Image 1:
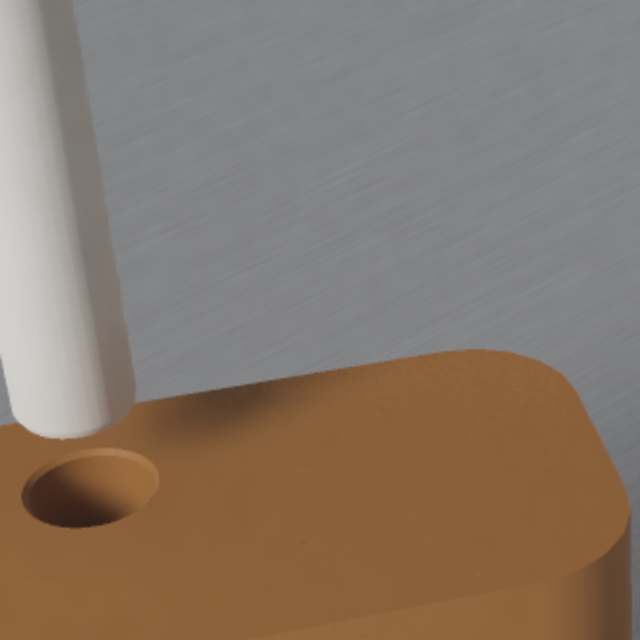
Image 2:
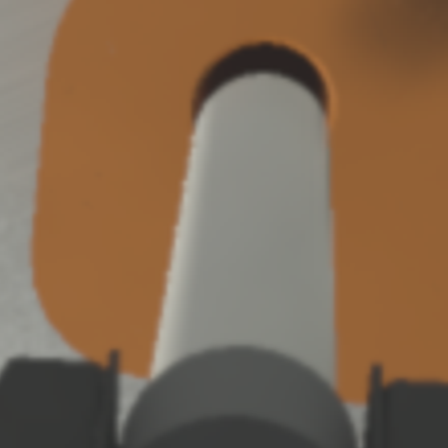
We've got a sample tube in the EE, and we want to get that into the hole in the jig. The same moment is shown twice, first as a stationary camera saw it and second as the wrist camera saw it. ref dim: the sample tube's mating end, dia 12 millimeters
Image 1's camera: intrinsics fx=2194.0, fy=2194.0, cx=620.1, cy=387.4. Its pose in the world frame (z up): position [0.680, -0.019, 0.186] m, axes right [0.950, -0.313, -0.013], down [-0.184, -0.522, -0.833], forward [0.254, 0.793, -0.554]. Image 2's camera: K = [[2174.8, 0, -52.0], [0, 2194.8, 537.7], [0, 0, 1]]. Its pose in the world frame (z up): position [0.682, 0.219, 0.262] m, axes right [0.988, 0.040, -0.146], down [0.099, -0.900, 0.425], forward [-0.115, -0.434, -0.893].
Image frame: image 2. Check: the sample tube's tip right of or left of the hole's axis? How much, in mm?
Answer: 0 mm
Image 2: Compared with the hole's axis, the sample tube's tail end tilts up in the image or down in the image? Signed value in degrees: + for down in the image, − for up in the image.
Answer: 0
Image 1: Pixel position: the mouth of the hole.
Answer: (90, 487)
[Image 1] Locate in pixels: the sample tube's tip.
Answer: (76, 407)
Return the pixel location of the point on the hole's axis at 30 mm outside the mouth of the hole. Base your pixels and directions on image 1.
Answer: (43, 225)
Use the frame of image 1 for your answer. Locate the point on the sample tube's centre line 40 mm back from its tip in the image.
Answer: (6, 28)
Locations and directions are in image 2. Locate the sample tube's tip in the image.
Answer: (261, 138)
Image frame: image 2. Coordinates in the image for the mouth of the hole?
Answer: (263, 109)
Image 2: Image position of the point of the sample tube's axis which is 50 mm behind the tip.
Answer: (247, 324)
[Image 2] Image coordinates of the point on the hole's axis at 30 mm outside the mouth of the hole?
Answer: (257, 201)
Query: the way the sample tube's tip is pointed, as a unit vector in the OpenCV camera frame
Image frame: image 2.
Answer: [0.15, -0.42, 0.89]
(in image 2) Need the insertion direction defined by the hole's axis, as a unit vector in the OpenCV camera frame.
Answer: [0.15, -0.42, 0.89]
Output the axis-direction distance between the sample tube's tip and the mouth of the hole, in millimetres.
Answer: 10 mm
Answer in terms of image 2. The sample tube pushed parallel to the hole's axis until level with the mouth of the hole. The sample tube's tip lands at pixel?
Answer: (263, 111)
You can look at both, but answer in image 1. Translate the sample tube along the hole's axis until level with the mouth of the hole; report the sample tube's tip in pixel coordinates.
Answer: (90, 487)
